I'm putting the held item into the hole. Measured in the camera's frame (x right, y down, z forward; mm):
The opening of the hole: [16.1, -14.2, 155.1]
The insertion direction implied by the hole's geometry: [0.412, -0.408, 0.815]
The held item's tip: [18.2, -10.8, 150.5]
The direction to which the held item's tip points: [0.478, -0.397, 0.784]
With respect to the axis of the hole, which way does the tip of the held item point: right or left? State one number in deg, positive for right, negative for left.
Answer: 4.2

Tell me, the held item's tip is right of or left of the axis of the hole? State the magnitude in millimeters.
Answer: right, 4.2 mm

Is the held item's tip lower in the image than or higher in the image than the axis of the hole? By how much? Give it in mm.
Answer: lower, 0.9 mm
